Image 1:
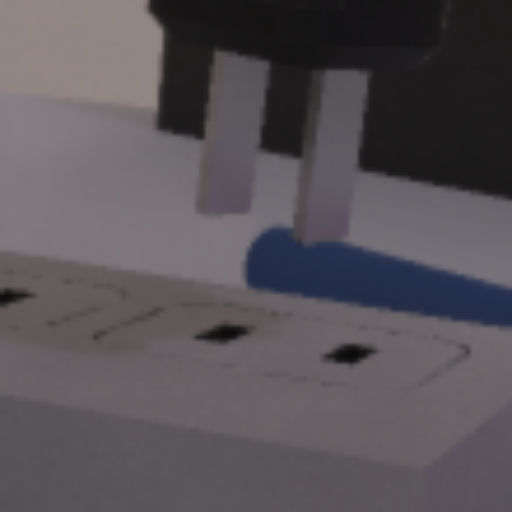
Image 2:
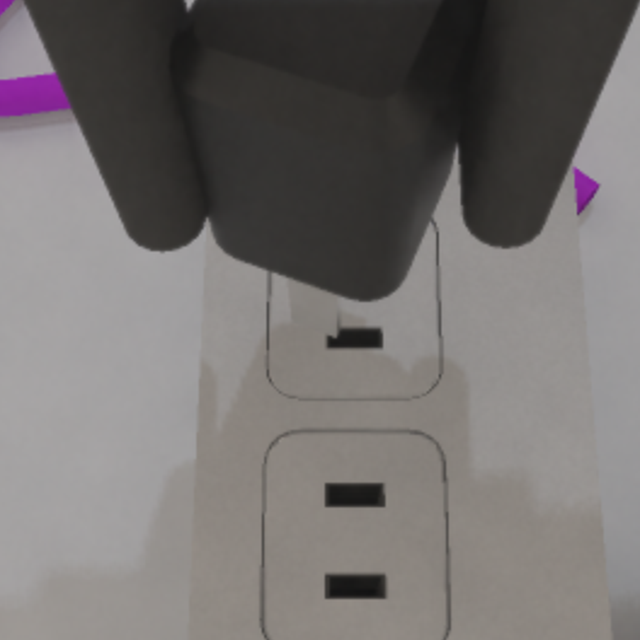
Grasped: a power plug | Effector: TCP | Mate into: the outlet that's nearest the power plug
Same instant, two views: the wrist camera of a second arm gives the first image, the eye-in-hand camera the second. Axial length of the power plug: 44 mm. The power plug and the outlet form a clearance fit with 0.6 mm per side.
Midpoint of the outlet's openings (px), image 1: (286, 343)
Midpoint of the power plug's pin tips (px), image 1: (270, 227)
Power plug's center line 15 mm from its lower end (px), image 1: (289, 72)
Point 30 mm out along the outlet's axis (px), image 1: (314, 27)
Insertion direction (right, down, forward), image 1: [-0.09, 0.99, 0.12]
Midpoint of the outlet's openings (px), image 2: (353, 298)
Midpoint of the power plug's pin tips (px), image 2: (334, 286)
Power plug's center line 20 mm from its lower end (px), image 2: (333, 187)
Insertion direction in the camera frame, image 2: [0.01, 0.23, 0.97]
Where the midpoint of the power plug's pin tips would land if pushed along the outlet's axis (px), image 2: (334, 321)
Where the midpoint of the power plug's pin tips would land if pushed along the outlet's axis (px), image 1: (261, 332)

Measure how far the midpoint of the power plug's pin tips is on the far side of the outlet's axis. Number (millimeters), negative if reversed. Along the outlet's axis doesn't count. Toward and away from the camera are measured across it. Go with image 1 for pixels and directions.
4.0

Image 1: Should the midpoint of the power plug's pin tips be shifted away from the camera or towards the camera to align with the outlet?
Towards

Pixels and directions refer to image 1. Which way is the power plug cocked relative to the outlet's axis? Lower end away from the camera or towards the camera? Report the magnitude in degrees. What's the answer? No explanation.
1° away

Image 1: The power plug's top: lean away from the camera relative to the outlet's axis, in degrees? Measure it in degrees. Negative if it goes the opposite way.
-1

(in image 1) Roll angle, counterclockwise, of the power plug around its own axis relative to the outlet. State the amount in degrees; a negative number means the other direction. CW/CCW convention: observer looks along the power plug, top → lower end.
-22

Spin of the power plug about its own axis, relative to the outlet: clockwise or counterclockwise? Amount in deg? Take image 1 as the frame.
22° clockwise

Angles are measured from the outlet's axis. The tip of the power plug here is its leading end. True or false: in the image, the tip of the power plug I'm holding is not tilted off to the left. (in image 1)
False

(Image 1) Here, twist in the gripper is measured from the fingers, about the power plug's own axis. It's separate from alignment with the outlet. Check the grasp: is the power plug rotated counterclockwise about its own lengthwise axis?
No
